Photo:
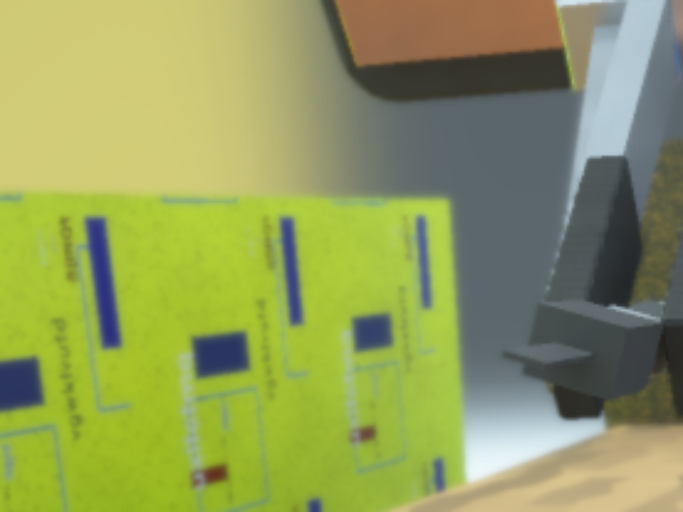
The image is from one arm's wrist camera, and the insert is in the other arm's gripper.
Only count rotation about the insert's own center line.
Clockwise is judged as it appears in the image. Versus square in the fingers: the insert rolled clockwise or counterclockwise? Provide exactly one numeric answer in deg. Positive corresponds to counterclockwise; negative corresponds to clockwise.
-17
